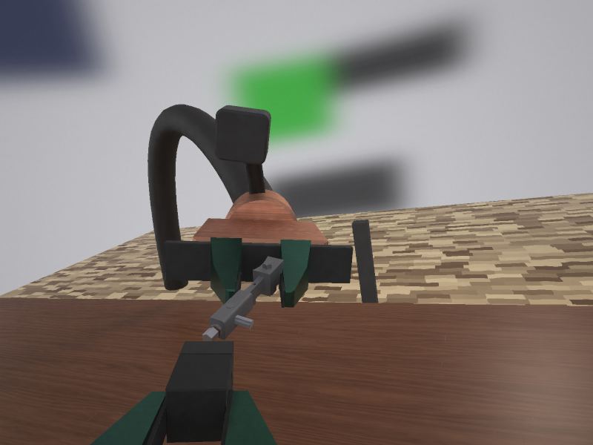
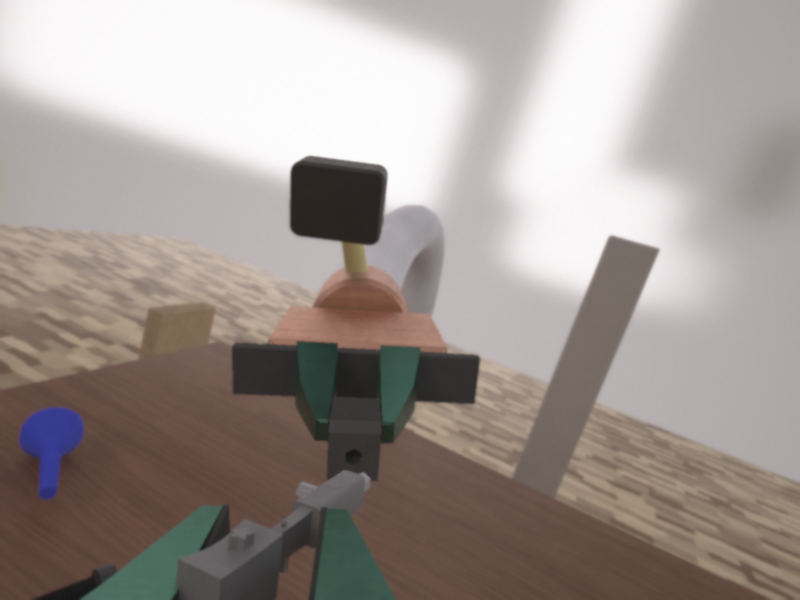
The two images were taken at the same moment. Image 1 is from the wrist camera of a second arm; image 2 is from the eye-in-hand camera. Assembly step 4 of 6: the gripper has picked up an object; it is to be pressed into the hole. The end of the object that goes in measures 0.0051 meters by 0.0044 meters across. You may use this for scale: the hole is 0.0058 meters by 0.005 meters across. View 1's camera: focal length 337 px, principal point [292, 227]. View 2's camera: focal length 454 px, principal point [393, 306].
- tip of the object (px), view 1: [207, 339]
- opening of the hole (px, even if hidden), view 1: [209, 362]
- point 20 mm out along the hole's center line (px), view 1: [217, 331]
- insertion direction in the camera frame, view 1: [0.08, 0.21, -0.97]
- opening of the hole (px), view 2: [353, 457]
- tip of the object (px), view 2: [363, 480]
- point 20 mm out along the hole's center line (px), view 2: [351, 500]
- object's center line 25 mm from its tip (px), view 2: [311, 519]
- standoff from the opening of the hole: 13 mm
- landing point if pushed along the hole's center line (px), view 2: [363, 454]
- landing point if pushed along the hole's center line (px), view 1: [200, 360]
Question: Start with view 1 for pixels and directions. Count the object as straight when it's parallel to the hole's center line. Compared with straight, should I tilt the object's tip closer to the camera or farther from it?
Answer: Closer to the camera.
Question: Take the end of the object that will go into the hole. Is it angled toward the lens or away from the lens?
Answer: Away from the lens
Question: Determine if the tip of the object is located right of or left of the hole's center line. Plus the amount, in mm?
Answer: left, 3 mm
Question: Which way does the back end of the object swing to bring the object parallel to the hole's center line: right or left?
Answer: left
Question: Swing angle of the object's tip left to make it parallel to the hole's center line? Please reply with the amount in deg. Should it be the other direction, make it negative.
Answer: -24.4
